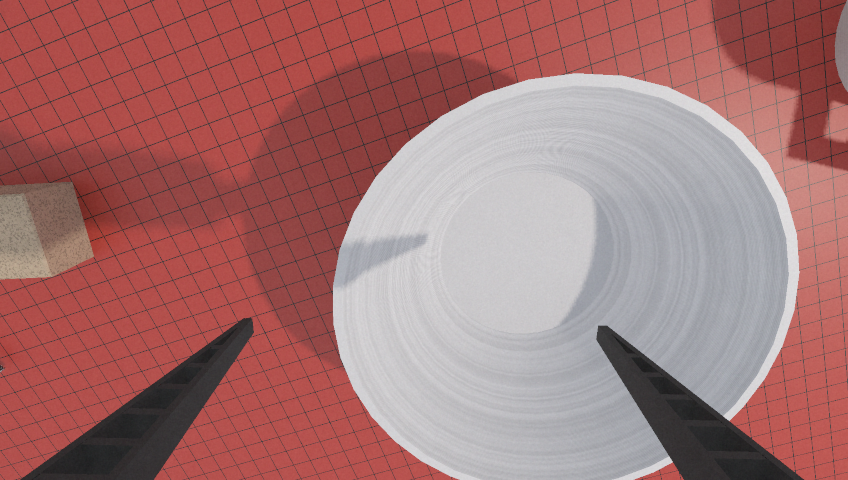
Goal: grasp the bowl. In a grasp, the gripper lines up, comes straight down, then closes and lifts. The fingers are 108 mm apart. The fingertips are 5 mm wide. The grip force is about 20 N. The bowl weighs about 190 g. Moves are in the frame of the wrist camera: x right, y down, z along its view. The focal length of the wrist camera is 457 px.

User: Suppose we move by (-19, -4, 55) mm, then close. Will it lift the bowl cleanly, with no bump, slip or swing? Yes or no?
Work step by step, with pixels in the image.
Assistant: Open fingertips: (256, 293) and (505, 298)
Their height above the table: 35 mm
Way in: clear.
The fingers overlap it by 32 mm from their tips.
Width at the pads: 23 mm
Once gripped, the pads press on it about 15° from head-on.
Weight: about 190 g
Center of mass: (537, 277), 73 mm horizontally from the middle of where it's gripped
That's more twist than the pads can resist.
Answer: No
